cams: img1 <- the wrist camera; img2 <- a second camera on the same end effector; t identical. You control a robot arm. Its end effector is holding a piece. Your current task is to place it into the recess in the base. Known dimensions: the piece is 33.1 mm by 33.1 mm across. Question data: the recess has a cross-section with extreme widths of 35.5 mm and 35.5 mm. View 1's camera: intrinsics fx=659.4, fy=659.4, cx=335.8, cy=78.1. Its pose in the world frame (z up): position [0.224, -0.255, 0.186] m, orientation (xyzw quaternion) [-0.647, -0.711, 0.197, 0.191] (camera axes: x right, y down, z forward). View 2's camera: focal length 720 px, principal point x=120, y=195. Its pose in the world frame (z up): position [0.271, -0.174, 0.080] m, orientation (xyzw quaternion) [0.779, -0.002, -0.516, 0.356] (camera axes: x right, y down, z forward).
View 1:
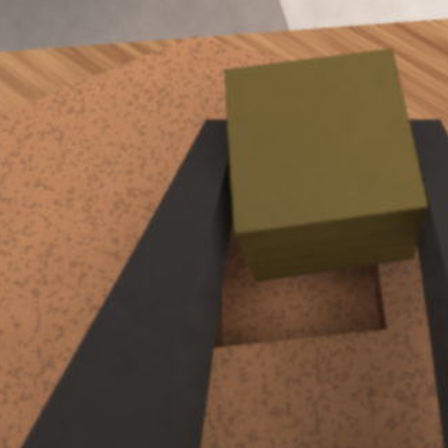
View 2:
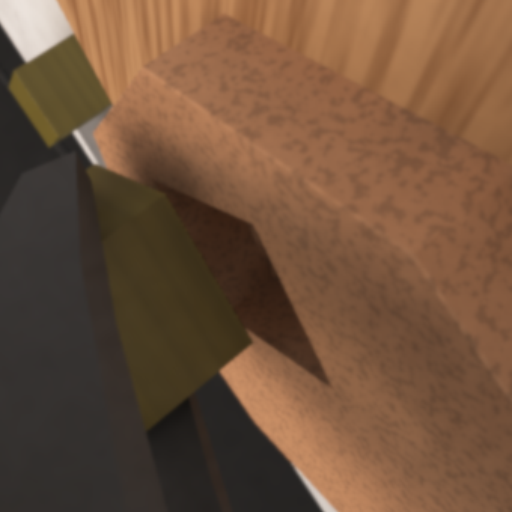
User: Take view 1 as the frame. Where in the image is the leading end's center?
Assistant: x=324, y=196
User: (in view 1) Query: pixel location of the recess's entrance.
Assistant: x=295, y=253
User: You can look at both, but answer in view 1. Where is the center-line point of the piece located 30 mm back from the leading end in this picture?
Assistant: x=319, y=134
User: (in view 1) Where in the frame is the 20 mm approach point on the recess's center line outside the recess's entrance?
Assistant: x=291, y=222
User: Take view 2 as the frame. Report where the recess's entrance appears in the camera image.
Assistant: x=236, y=277
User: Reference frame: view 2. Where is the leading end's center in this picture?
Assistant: x=169, y=246
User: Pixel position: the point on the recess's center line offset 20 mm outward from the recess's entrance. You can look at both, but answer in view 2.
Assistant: x=149, y=343
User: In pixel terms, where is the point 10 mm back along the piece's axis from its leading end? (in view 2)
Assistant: x=127, y=278
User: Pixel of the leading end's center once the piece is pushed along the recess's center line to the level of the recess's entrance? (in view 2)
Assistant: x=192, y=230
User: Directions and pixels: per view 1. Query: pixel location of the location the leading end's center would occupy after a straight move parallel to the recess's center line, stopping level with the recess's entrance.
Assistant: x=324, y=205
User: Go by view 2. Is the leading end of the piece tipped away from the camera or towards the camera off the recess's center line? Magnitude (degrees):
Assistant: Towards, 1°
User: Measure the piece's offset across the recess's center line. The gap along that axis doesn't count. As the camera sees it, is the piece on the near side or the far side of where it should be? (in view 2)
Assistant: the far side
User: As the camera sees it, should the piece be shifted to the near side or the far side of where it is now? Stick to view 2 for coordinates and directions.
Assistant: the near side
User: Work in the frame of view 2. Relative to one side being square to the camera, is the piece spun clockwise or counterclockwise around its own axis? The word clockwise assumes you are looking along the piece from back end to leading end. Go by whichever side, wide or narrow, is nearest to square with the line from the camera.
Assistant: Clockwise
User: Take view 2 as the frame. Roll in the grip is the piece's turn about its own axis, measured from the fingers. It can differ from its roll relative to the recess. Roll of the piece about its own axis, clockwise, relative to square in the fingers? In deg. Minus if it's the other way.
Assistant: -8
